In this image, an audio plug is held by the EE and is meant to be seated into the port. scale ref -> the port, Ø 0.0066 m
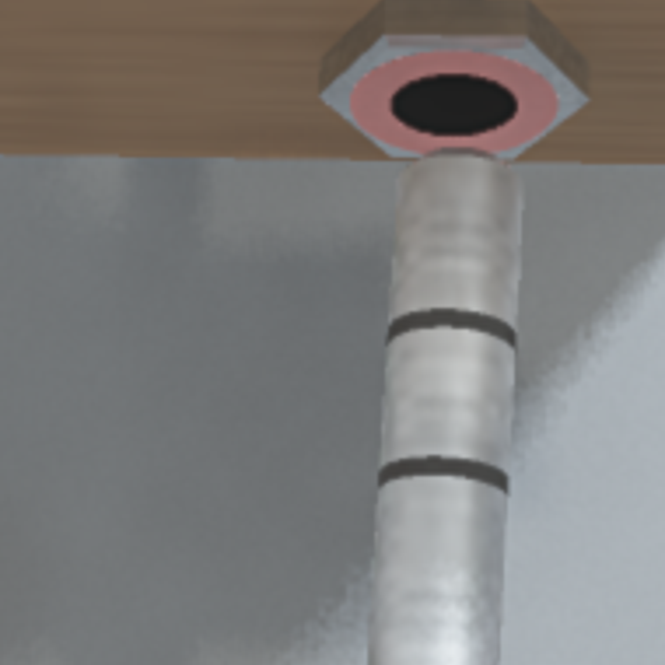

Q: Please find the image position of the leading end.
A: (461, 166)
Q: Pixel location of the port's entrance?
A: (453, 105)
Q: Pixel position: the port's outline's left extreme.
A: (389, 104)
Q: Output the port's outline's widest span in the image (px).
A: 128
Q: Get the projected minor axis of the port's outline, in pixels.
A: 64
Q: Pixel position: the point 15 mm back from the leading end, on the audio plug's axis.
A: (445, 448)
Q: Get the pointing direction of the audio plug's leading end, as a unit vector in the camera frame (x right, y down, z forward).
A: [0.06, -0.97, 0.23]
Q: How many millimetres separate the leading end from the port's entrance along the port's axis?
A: 4.0 mm
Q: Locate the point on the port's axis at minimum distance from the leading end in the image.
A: (452, 176)
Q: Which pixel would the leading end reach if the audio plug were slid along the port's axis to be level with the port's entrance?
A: (462, 95)
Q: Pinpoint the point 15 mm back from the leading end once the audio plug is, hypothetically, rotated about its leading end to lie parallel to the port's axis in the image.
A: (457, 444)
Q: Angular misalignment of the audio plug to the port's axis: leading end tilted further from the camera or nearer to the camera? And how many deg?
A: 2° nearer
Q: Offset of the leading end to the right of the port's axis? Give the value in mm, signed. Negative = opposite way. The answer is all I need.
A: 0.4
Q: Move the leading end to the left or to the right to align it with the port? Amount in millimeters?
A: 0.4 mm left
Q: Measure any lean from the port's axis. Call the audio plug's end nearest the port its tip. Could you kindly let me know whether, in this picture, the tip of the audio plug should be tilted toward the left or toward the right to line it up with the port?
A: The tip should be tilted toward the left.
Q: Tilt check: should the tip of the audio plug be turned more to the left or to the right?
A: left
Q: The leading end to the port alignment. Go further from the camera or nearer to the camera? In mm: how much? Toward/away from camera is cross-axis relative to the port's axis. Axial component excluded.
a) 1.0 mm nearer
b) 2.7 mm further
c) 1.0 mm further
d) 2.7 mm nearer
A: c
